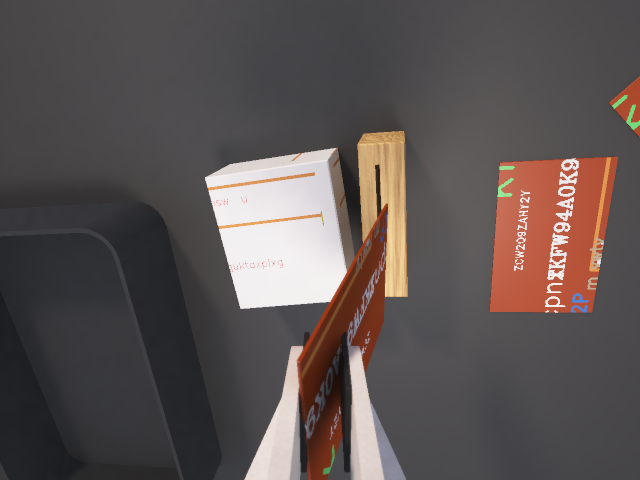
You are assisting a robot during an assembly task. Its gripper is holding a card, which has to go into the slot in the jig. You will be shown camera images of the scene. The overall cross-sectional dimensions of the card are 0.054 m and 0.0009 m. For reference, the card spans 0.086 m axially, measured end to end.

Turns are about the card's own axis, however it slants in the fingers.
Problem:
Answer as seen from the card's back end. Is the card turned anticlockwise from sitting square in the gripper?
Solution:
yes
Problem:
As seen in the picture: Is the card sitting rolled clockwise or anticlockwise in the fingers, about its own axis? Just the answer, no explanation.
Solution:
anticlockwise
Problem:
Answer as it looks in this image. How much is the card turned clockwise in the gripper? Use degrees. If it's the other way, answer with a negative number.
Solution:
-2
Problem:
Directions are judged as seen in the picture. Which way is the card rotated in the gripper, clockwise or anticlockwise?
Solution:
anticlockwise
